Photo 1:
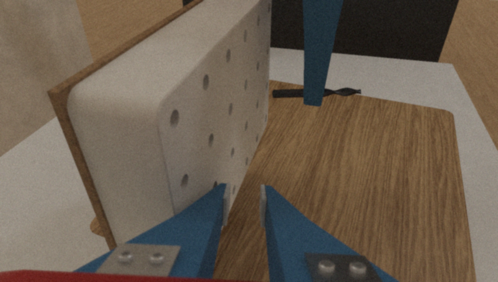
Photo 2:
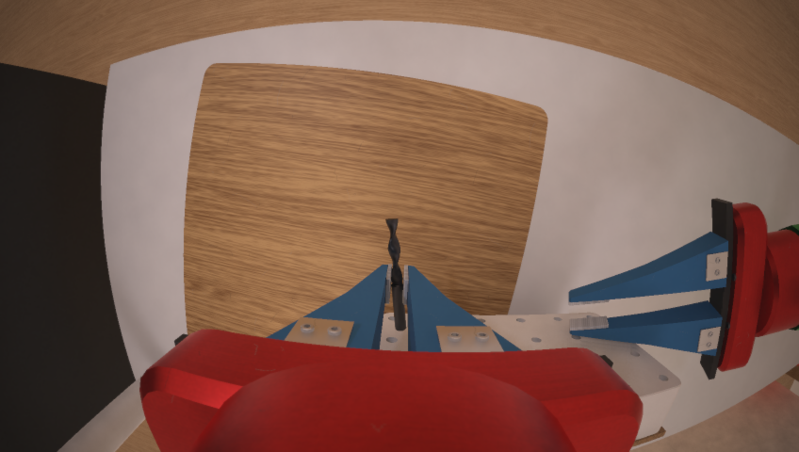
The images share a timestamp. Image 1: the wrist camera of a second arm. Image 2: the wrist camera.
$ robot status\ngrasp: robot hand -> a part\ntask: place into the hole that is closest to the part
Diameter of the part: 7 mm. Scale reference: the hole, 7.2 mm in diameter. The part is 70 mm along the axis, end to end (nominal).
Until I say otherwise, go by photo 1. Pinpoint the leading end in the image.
[272, 93]

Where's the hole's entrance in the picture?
[266, 86]

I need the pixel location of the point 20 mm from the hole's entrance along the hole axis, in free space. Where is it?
[290, 89]

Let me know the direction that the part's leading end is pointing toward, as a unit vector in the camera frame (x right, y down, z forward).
[-0.98, 0.00, 0.19]

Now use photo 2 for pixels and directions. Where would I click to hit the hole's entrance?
[391, 339]

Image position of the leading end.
[400, 328]

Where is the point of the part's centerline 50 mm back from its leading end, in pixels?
[394, 253]

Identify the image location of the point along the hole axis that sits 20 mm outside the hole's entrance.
[393, 310]

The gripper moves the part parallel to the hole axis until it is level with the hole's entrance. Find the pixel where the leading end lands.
[400, 337]

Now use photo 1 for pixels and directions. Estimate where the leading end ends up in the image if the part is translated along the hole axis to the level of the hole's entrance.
[265, 93]

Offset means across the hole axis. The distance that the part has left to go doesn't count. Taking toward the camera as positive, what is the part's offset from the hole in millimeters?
2.9 mm

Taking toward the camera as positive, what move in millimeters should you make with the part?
-2.9 mm

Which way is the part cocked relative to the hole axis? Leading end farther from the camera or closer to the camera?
Closer

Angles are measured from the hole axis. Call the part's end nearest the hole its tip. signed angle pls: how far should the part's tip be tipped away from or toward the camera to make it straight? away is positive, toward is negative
+3.4°

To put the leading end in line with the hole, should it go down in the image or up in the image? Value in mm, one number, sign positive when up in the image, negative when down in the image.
+5.6

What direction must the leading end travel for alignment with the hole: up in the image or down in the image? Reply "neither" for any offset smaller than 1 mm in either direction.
Up

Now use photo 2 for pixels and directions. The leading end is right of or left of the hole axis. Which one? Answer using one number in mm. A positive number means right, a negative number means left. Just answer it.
+5.2

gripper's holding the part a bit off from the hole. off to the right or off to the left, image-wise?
to the right
